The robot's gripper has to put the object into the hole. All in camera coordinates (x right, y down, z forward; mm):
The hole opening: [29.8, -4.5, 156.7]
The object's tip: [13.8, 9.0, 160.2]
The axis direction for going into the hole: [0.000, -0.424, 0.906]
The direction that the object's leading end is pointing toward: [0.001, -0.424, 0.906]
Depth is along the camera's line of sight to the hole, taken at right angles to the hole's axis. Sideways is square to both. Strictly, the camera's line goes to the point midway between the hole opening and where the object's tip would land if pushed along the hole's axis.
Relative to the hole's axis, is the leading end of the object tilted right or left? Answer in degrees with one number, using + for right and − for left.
0.1
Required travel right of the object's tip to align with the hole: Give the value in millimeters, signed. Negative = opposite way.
19.4
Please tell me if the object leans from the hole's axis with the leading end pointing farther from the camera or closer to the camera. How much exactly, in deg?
0.0°
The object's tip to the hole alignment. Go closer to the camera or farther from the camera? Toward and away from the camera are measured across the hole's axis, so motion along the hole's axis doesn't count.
Closer
